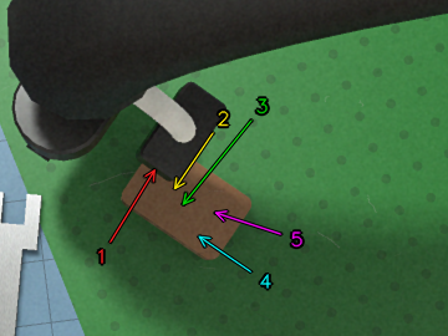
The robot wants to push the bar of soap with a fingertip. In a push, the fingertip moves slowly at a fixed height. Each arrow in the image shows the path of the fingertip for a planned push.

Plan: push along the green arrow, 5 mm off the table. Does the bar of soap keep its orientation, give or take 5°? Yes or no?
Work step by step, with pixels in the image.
The push goes from (251, 120) to (183, 203).
In the image, it goes mostly down.
The center of mass is at (185, 201).
The push's line passes through the center of mass.
Pushing down, through the center of mass, slides it with almost no turn.
Answer: Yes
